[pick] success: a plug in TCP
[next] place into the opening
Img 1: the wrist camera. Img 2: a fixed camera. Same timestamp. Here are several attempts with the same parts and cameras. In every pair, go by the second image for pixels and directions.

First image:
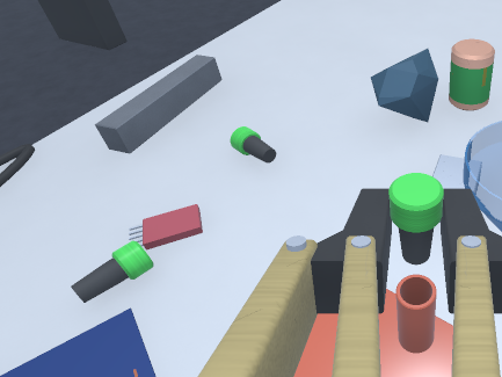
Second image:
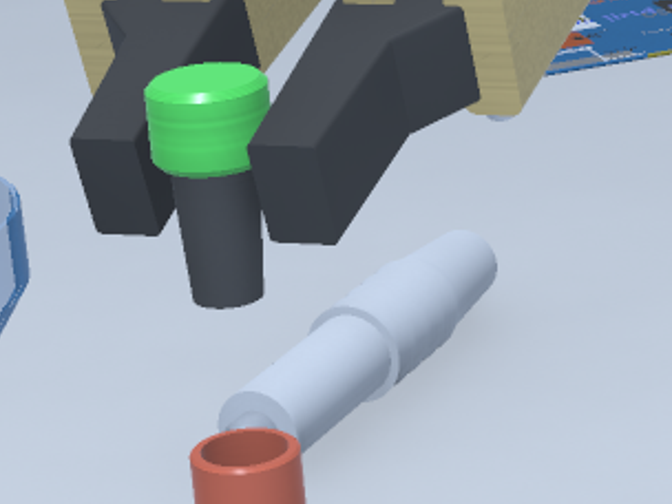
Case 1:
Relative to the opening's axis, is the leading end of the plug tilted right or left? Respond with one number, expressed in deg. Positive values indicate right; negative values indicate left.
0
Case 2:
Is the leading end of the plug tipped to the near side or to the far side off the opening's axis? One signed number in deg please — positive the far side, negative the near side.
0
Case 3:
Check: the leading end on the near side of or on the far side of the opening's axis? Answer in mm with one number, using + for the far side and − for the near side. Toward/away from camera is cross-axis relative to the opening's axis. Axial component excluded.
0.0
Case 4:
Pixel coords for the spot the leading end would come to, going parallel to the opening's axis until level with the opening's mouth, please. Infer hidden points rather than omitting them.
(244, 448)
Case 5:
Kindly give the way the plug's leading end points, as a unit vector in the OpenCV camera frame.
[0.10, 0.93, 0.36]

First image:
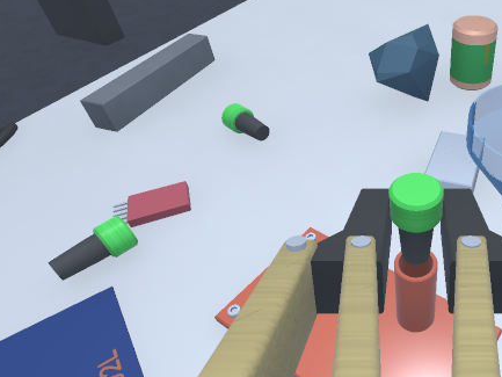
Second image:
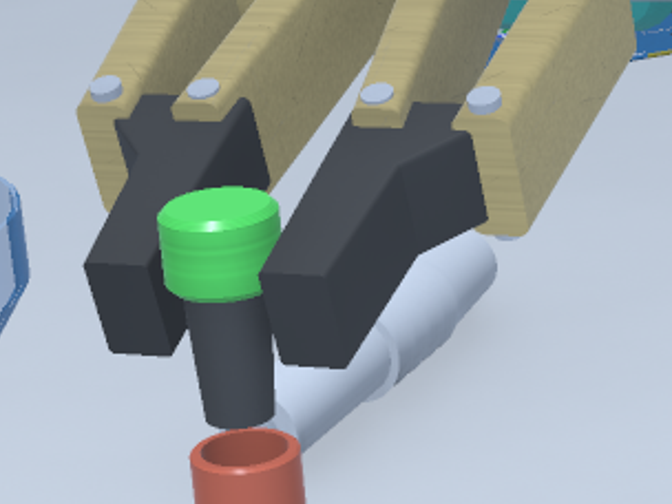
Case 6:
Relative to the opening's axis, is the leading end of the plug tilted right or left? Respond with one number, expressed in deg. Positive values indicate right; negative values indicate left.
0
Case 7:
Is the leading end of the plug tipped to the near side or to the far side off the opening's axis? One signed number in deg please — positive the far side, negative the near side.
0
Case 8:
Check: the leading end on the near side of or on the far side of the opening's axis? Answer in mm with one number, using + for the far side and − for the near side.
-0.2
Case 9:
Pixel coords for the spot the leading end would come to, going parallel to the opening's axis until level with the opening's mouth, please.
(243, 449)
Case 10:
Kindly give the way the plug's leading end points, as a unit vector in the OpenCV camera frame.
[0.10, 0.93, 0.36]

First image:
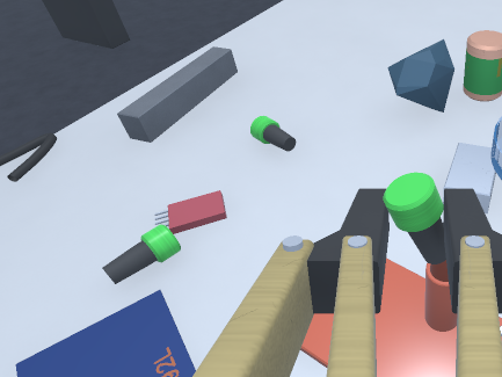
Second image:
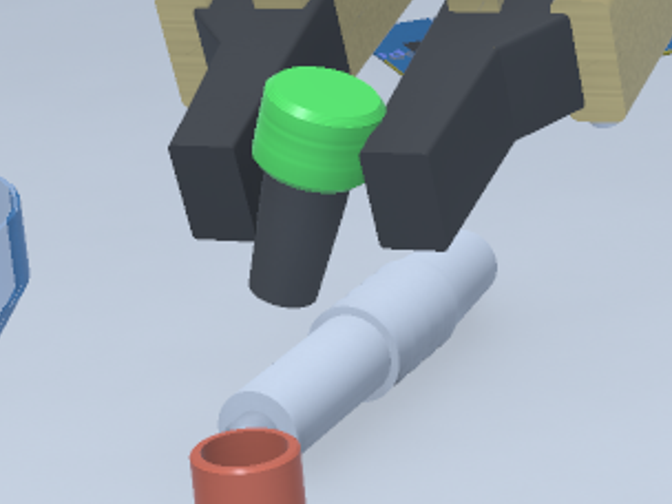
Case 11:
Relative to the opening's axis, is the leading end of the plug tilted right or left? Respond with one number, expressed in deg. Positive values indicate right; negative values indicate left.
-16
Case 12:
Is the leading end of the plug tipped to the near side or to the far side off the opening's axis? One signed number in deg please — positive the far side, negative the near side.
10
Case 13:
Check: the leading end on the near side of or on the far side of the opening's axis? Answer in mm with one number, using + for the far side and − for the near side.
5.7
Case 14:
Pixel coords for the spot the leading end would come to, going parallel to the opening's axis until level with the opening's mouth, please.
(296, 426)
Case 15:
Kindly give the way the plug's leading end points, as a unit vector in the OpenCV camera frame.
[-0.18, 0.85, 0.50]
